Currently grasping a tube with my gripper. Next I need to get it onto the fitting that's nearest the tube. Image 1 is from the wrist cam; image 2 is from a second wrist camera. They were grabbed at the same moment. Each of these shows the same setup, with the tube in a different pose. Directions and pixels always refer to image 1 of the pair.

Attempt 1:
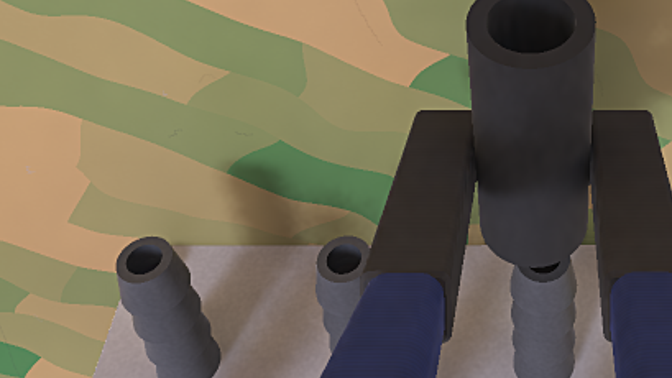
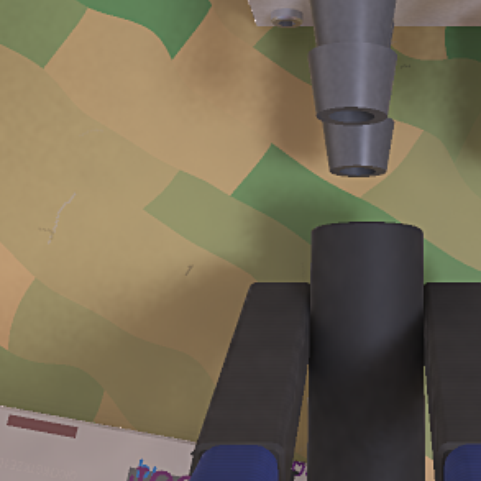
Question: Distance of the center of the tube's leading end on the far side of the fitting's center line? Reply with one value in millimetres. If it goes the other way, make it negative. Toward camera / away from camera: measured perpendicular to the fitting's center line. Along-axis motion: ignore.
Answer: 0.7
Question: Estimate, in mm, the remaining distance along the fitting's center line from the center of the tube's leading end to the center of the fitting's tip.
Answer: 8.0 mm

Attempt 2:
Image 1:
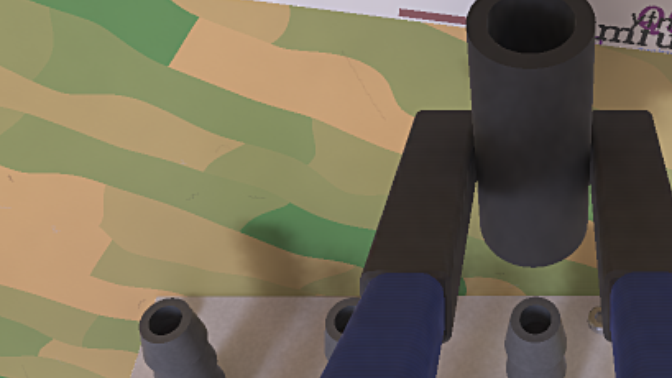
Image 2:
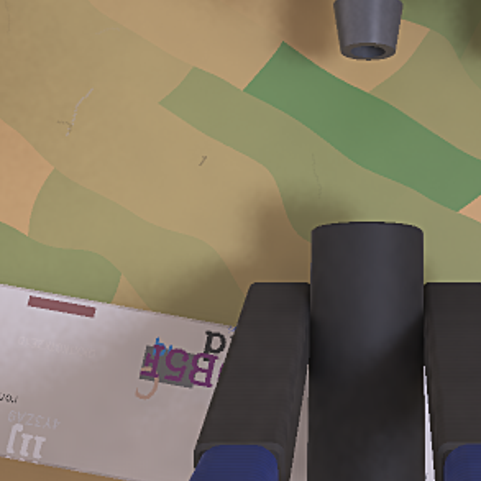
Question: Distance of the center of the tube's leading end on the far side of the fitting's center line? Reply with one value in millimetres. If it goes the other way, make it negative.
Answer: 0.0
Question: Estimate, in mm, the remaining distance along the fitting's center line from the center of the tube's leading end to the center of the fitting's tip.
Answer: 25.5 mm

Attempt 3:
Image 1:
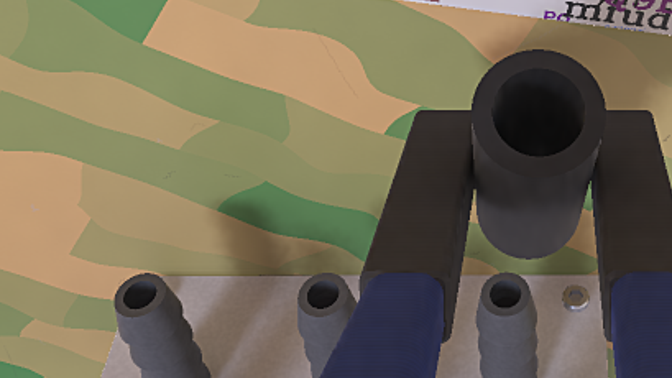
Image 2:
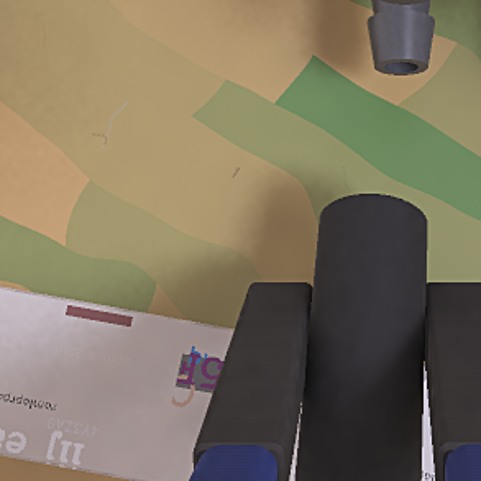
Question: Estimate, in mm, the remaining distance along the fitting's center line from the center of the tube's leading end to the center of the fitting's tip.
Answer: 22.5 mm
